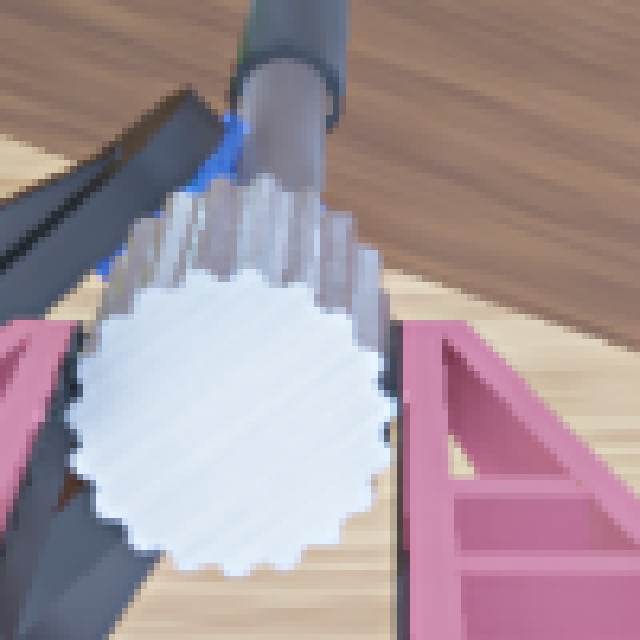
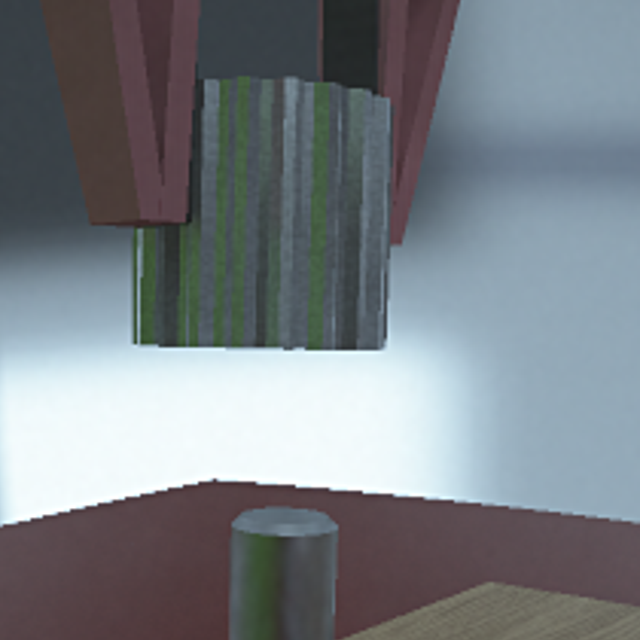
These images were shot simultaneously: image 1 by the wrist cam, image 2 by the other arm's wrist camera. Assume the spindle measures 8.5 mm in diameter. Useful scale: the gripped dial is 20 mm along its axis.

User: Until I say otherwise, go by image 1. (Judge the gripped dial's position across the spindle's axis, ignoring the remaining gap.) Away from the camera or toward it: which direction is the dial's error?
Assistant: Toward the camera.

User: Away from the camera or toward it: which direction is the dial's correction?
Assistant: Away from the camera.

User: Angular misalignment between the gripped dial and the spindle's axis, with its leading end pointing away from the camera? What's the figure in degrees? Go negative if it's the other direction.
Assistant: 0.0
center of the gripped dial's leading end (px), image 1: (248, 314)
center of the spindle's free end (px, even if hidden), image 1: (255, 297)
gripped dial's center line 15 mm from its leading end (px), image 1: (235, 396)
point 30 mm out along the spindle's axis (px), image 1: (230, 458)
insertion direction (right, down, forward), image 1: [0.00, -0.22, 0.98]
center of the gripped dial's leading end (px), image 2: (259, 344)
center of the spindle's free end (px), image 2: (284, 515)
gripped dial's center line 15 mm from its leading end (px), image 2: (263, 158)
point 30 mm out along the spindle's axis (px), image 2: (295, 134)
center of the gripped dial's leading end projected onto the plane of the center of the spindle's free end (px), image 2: (255, 509)
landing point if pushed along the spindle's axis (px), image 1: (258, 252)
